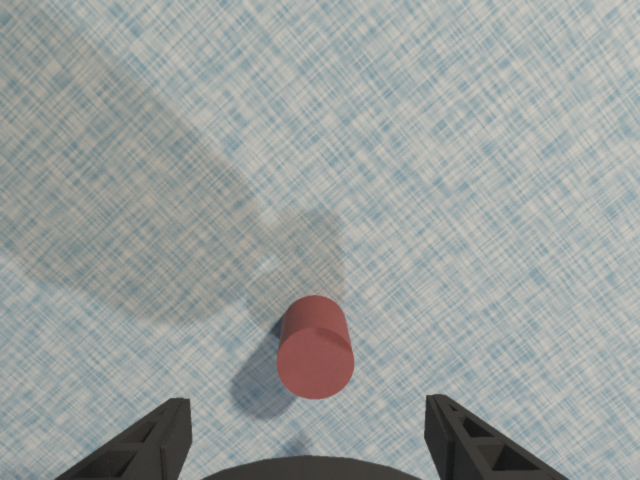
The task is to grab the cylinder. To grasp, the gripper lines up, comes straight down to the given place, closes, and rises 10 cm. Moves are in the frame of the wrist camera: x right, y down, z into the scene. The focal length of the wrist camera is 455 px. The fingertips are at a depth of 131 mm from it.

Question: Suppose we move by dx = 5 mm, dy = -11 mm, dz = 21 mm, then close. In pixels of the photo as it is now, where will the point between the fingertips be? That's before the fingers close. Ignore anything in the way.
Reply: (325, 359)

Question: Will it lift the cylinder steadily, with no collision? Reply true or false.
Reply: false

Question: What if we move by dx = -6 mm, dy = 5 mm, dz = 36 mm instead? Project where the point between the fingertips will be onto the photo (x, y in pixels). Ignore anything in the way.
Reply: (295, 393)
